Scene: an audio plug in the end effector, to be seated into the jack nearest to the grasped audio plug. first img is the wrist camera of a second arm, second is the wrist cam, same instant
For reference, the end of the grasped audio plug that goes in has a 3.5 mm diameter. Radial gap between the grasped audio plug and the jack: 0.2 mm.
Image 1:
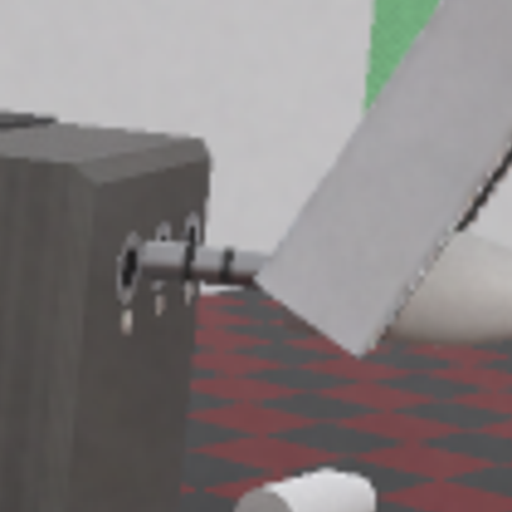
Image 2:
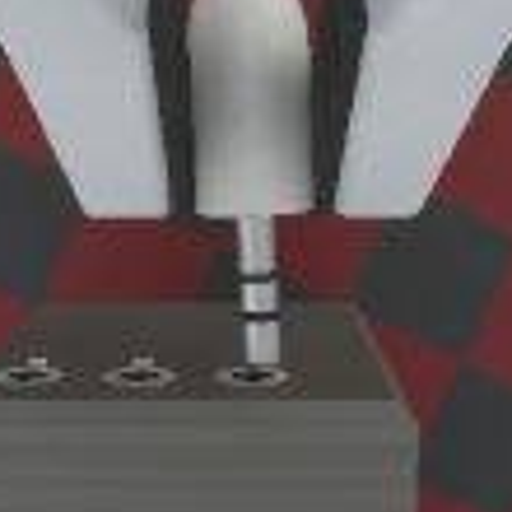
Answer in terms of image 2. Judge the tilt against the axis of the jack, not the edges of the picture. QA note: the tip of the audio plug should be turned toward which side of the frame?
Left
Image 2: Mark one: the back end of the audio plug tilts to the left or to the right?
left
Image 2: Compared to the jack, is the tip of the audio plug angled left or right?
Right.
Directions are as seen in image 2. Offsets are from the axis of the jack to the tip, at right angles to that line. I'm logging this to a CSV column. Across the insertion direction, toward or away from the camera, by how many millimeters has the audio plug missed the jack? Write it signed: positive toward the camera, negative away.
1.1
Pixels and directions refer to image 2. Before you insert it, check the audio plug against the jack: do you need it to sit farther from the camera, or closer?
Farther
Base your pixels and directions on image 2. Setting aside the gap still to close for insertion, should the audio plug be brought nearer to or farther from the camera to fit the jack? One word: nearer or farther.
farther
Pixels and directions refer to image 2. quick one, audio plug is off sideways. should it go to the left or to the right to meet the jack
to the left
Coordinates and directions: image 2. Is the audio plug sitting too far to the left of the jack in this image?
No
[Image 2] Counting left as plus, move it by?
0.8 mm
